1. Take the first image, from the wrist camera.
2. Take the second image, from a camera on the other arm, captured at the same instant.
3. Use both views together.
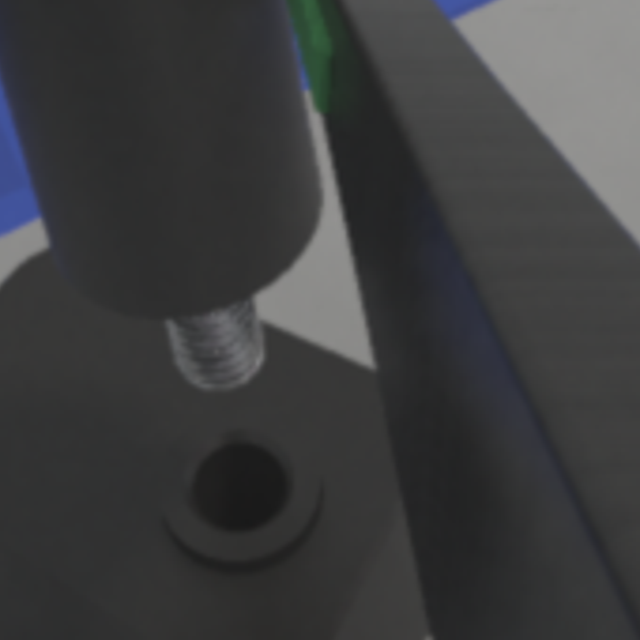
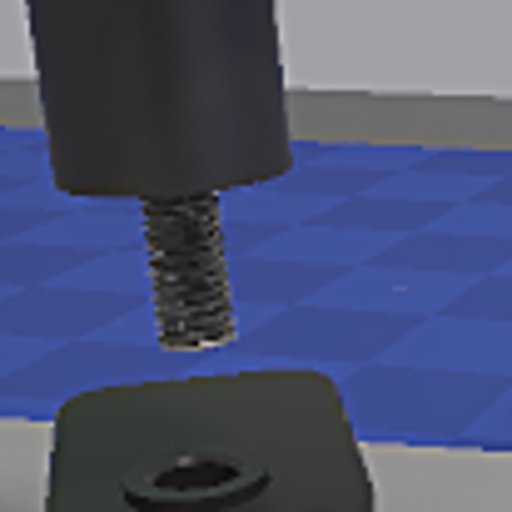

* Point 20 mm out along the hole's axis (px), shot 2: x=178, y=324
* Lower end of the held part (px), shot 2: x=198, y=341
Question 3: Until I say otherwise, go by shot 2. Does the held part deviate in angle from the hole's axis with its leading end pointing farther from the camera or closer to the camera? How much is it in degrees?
Closer, 1 degree
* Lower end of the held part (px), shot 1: x=220, y=353
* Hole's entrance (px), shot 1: x=238, y=480
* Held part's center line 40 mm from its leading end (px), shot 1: x=148, y=60
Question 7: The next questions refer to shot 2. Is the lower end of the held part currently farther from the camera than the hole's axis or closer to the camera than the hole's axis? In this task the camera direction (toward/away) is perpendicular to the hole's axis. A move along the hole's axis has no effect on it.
Farther
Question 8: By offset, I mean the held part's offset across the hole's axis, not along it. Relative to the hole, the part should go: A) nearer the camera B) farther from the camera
A
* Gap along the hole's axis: 17 mm
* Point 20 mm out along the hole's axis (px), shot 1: x=212, y=353
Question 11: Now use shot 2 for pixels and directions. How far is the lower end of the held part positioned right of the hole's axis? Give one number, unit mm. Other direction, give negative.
2
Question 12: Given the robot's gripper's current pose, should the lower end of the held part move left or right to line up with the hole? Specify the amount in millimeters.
Left, 2 mm
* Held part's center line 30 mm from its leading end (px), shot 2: x=166, y=104
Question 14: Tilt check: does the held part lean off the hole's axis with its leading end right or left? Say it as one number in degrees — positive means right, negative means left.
1
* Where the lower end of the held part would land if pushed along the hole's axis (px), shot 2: x=212, y=467
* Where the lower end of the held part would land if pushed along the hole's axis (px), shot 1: x=242, y=461
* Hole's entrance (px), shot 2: x=195, y=471
